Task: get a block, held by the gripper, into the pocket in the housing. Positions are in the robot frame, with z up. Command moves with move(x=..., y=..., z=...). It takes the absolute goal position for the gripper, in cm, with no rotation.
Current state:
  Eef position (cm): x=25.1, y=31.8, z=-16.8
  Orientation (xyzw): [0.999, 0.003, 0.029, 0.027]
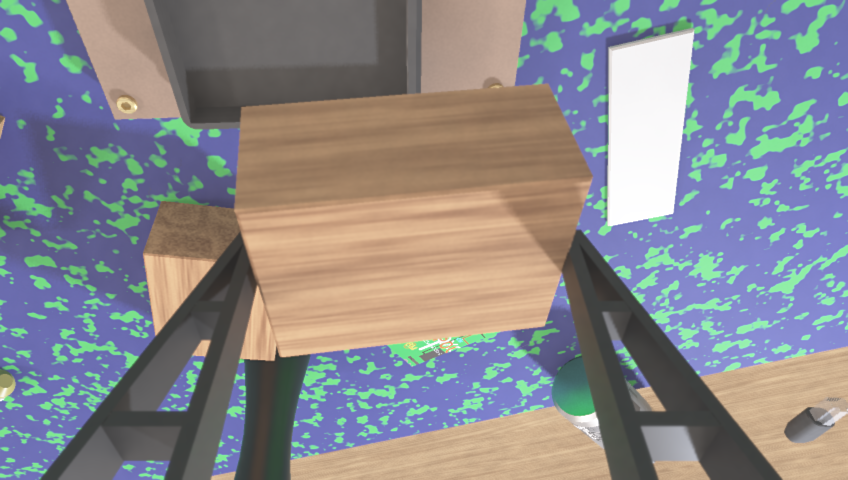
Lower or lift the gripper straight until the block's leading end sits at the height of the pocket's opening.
move(x=25.1, y=31.8, z=-21.0)
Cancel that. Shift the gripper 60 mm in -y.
move(x=25.1, y=25.8, z=-16.8)
